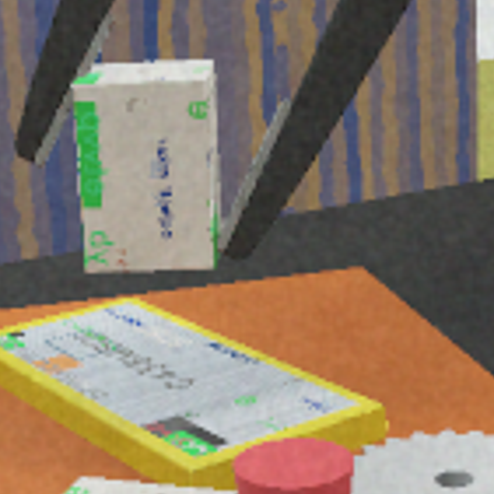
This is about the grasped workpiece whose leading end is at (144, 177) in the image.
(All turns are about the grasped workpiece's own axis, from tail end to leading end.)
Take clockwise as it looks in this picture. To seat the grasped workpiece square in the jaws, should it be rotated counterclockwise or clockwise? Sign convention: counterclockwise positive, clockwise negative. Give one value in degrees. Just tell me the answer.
-28
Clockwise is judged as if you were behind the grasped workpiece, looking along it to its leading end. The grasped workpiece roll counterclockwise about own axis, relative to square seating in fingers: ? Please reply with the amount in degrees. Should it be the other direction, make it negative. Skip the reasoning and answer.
-28
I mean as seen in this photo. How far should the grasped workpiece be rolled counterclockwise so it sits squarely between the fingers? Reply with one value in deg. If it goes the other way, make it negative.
-28
